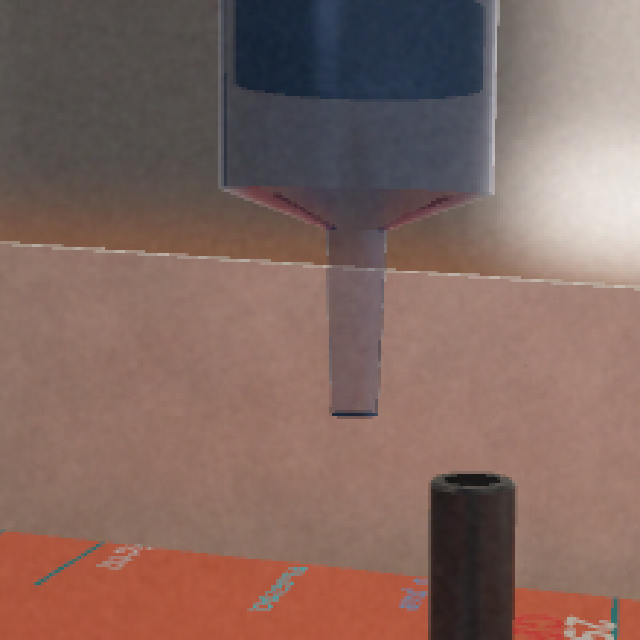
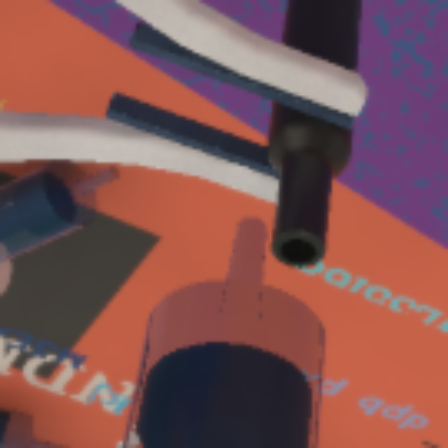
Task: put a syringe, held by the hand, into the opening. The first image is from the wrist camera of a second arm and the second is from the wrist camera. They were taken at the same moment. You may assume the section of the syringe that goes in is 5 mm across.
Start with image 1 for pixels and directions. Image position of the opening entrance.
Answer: [472, 479]

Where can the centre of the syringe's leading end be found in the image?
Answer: [354, 414]

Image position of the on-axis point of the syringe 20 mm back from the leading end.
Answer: [357, 167]

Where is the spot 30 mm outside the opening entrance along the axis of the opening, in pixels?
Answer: [475, 143]

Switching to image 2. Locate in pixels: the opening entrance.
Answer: [298, 251]

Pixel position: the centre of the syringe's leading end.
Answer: [252, 226]

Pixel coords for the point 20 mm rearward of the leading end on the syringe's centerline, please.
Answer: [235, 349]

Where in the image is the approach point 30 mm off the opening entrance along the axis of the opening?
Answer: [279, 426]

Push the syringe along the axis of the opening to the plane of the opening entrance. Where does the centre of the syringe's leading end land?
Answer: [258, 186]

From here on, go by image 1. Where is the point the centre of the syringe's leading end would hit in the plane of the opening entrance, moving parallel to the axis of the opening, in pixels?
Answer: [354, 503]

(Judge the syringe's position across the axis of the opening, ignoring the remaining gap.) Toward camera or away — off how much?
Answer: 9.5 mm toward the camera.

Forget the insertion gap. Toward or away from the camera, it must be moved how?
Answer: Away from the camera

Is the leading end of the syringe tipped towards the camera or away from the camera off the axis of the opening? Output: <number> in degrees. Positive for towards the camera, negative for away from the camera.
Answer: 1

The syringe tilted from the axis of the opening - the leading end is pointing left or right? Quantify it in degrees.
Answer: 1° left

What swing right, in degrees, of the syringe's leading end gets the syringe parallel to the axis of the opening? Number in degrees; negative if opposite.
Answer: 1
